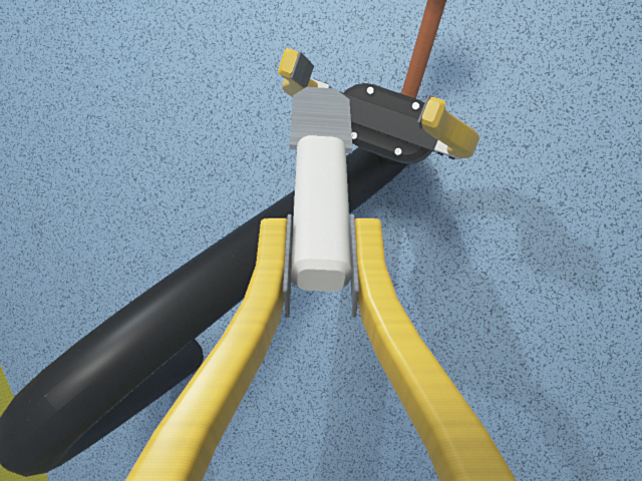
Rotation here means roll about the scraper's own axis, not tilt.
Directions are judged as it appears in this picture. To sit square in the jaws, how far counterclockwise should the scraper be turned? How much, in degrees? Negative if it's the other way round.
4.4
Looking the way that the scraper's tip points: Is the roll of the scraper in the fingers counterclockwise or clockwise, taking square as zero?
clockwise
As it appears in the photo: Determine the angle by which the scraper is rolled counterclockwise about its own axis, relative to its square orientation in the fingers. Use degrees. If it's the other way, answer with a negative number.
-4.4
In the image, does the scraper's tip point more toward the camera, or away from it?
away
